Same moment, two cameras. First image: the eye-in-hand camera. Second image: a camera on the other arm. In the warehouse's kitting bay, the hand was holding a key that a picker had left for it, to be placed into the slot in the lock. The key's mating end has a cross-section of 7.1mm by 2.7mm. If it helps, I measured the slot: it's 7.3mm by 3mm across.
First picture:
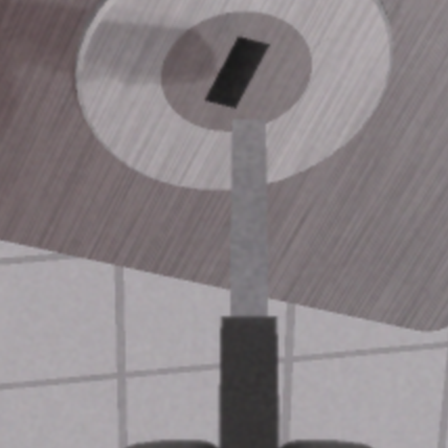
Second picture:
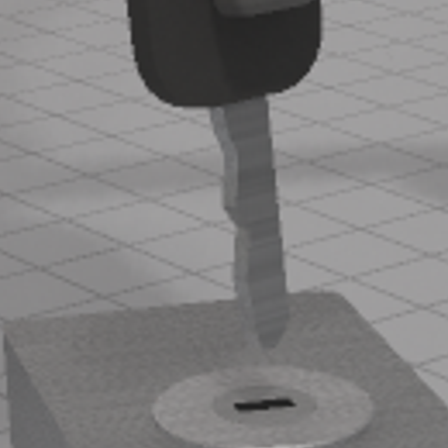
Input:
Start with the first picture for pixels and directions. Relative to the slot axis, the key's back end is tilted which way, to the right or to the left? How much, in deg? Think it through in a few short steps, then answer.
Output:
Tip at (249, 128)
30 mm back along its center line: (249, 410)
If it were straight, that would be at (309, 407)
The difference has a component of 60.3 px to the left
At about 14.32 px/mm, that's 60.3 / 14.32 = 4.2 mm
Its back end leans asin(4.2 / 30) = 8° that way, so its tip points to the right
Answer: 8° left
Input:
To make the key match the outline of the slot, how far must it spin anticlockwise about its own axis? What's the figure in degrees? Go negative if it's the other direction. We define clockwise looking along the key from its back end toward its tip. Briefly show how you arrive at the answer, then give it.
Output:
Across its tip, its midline runs from (232, 128) to (265, 128)
Matched to the slot, that would run from (233, 123) to (264, 133)
So it's rolled about 24° anticlockwise
Answer: -24
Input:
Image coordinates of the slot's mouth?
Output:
(236, 72)
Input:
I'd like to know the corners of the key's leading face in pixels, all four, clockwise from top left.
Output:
(232, 118), (265, 118), (265, 138), (232, 138)
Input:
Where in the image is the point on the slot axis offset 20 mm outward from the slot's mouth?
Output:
(272, 235)
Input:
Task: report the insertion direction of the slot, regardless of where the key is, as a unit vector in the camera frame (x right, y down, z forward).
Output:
[-0.14, -0.55, 0.83]
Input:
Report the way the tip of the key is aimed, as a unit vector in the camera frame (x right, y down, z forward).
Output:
[0.00, -0.55, 0.83]
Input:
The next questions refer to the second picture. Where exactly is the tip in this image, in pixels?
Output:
(263, 347)
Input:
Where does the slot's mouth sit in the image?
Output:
(264, 405)
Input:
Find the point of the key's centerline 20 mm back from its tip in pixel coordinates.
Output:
(245, 178)
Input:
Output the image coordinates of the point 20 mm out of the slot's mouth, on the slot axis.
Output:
(261, 244)
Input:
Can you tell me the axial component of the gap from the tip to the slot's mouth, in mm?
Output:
7.4
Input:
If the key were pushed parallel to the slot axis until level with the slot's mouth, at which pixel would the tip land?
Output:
(264, 405)
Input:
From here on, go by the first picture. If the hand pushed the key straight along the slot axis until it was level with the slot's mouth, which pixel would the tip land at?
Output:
(236, 72)
